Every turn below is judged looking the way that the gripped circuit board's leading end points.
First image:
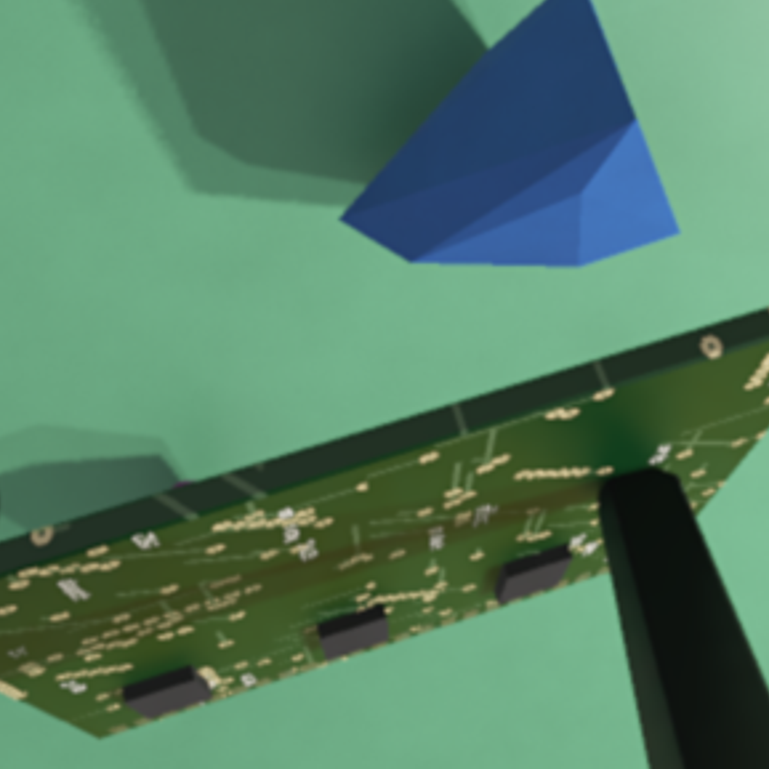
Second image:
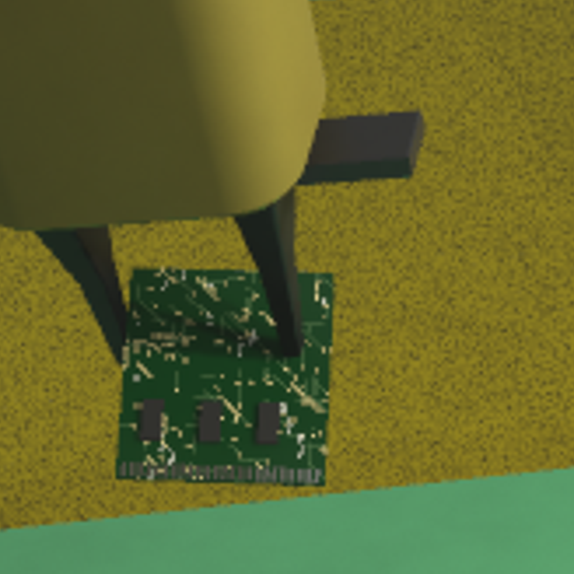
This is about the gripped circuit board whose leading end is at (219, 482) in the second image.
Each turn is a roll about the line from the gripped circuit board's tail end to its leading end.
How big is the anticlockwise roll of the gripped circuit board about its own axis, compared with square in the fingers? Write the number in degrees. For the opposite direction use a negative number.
15.2
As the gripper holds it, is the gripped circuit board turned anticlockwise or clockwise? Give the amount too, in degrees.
15.2 deg anticlockwise
